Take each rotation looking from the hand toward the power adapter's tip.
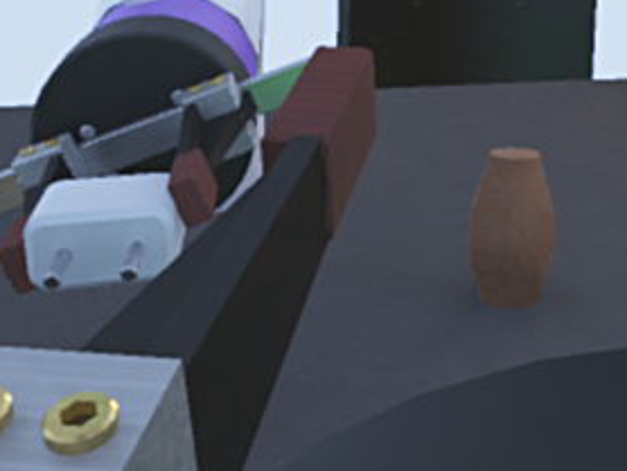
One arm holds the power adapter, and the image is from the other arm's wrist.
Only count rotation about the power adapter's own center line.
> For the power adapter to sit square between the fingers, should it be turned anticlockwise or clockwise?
Clockwise
